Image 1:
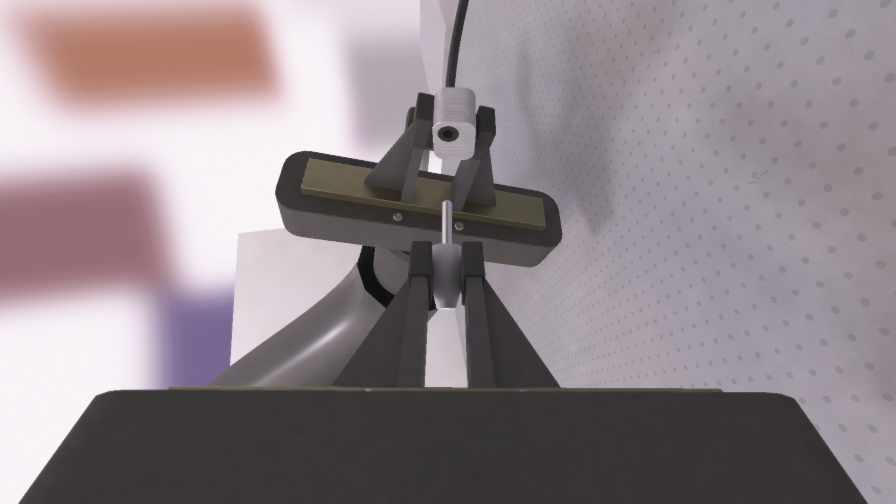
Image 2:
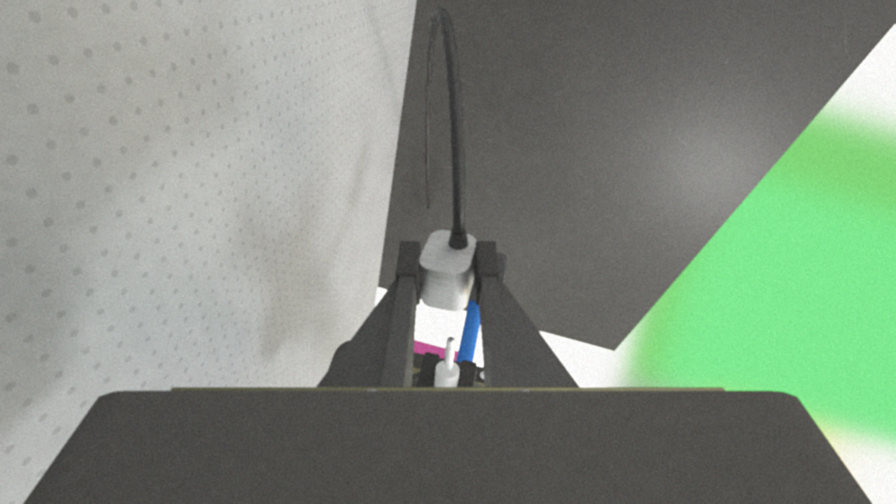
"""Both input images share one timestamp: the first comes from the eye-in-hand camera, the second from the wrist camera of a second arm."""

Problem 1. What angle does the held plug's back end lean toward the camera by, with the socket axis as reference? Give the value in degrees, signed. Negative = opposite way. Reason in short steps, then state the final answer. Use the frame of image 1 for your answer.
If it were straight, the held plug would be seen about 56° from end-on
It's seen about 70° from end-on
Its back end leans 70 - 56 = 14° away from the camera, so its leading end points toward the camera
So: -14
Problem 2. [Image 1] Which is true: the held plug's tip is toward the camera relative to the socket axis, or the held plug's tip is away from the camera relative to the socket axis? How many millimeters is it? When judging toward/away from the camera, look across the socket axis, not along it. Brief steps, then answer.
Leading end at (447, 201), socket at (448, 134)
Gap along the axis ≈ 28.5 mm
Pushed straight in, it lands at (448, 145)
Its miss has a component of 11.4 px away from the camera
Scale that way ≈ 1.72 px/mm
Offset = 11.4 / 1.72 = 6.6 mm
So: Away, 6.6 mm
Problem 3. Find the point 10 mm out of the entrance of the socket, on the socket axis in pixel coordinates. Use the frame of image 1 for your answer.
(447, 153)
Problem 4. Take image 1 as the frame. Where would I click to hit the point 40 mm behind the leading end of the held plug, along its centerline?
(446, 305)
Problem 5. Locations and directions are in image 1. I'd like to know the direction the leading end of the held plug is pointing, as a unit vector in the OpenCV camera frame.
[0.00, -0.98, 0.22]
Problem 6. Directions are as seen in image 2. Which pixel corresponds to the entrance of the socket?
(456, 281)
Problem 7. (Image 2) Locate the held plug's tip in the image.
(451, 338)
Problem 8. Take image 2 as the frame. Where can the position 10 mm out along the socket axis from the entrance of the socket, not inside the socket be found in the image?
(455, 298)
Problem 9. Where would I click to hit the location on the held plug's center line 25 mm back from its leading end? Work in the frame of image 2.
(446, 380)
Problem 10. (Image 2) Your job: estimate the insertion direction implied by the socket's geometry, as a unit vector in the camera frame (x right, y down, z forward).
[0.01, -0.76, -0.65]
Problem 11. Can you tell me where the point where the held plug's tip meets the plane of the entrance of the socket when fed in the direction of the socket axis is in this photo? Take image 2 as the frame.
(452, 293)
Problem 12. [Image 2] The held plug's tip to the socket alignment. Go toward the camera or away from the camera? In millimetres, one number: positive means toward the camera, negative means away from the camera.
-6.5
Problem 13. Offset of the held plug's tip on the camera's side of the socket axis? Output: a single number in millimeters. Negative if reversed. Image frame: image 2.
6.5
